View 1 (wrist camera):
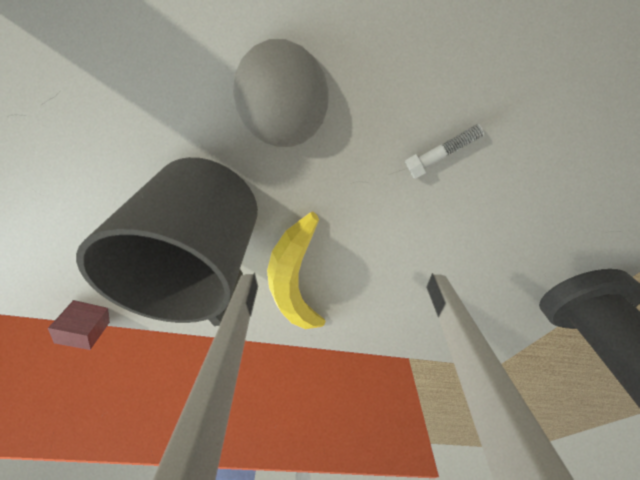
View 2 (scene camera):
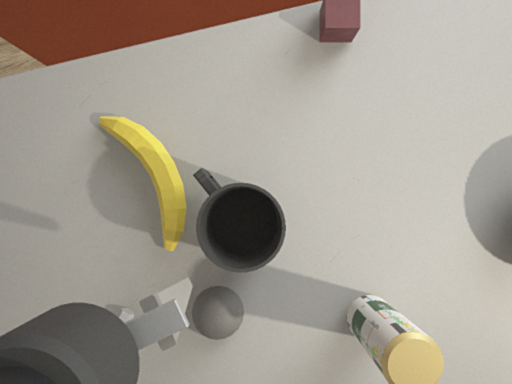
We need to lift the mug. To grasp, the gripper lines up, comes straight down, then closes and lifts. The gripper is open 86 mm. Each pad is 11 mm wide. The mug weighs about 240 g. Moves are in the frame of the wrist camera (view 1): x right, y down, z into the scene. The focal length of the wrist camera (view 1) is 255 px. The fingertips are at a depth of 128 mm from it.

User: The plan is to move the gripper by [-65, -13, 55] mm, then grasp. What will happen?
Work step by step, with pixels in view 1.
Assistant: Open fingertips: [184, 249] and [304, 249]
Their height above the table: 57 mm
Way in: clear.
The fingers overlap it by 33 mm from their tips.
Width at the pads: 4 mm
Once gripped, the pads press on it head-on.
Weight: about 240 g
Center of mass: [195, 237], 40 mm horizontally from the middle of where it's gripped
The pads can hold that.
Answer: It's held firmly, and lifts cleanly.

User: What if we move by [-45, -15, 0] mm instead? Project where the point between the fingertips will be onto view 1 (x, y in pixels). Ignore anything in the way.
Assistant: [253, 249]

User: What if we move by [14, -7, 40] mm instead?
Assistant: [358, 260]

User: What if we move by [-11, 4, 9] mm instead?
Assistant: [320, 285]

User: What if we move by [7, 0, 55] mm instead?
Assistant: [345, 267]

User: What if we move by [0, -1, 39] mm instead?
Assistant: [337, 269]

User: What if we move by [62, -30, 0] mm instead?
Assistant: [465, 220]

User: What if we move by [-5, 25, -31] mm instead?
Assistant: [335, 357]

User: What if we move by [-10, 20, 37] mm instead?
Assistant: [322, 301]
